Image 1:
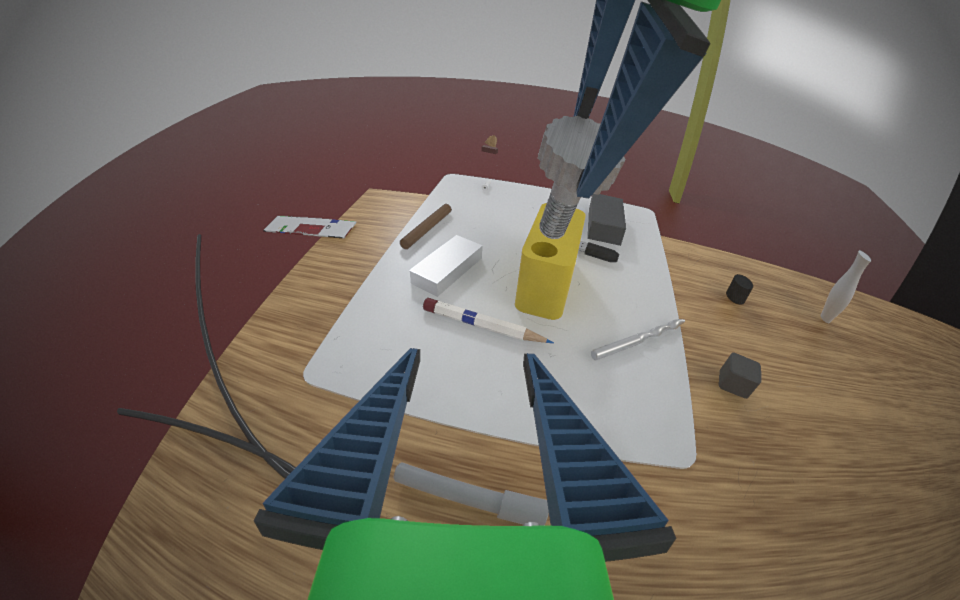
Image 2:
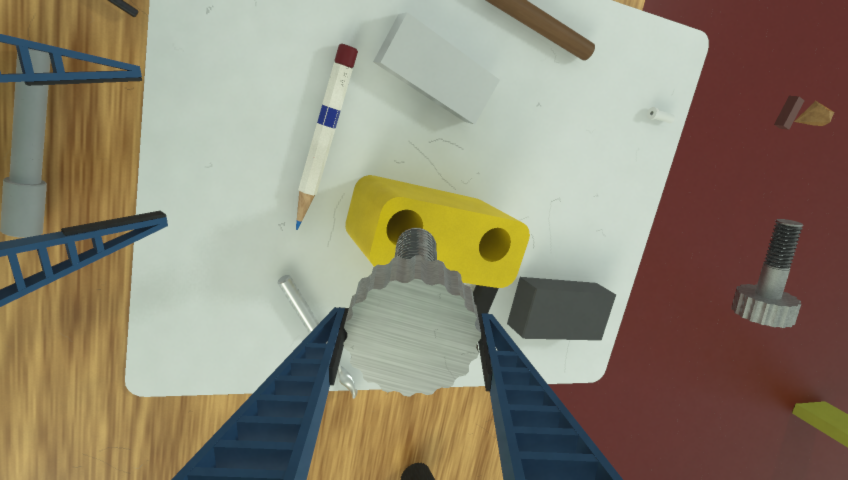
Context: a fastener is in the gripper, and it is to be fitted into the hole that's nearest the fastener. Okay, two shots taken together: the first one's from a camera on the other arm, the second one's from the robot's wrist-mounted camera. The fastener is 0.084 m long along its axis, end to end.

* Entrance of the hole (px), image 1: (544, 249)
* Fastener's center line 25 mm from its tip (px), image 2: (415, 267)
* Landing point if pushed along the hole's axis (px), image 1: (548, 250)

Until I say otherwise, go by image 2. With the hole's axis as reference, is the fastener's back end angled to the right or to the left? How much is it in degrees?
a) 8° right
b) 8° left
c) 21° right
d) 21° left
d

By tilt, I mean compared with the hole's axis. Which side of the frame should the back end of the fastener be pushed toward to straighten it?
Right
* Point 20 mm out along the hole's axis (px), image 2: (418, 240)
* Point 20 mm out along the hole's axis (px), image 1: (548, 226)

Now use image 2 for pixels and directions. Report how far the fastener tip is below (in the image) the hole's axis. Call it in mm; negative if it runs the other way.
3
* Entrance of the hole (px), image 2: (405, 228)
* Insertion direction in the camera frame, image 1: [-0.04, 0.74, 0.67]
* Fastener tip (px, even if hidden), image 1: (552, 228)
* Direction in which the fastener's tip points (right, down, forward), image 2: [0.00, -0.38, 0.92]
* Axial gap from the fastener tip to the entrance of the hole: 19 mm
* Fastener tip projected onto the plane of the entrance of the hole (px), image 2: (403, 233)

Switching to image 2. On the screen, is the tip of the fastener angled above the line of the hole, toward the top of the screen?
Yes

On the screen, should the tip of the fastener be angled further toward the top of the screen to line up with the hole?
No
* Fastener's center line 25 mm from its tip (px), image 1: (560, 206)
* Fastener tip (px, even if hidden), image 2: (416, 245)

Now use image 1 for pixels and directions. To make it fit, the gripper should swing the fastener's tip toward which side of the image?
Right

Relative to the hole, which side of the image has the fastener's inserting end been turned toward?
Left
